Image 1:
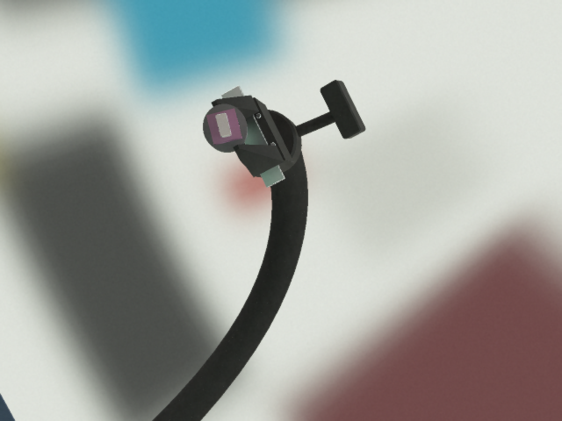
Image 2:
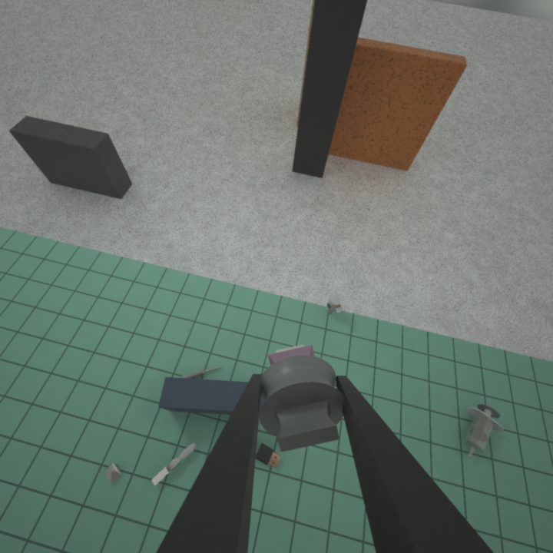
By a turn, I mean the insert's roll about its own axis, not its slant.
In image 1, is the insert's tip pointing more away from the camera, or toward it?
toward

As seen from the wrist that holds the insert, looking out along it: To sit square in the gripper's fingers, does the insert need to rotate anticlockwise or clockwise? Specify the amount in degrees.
clockwise, 12°

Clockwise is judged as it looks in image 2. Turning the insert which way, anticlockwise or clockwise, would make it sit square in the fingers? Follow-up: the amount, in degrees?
clockwise, 12°

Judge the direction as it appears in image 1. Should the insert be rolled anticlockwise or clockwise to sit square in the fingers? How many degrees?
anticlockwise, 12°

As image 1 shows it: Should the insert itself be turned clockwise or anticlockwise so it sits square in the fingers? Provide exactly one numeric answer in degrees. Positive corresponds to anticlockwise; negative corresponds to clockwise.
+12
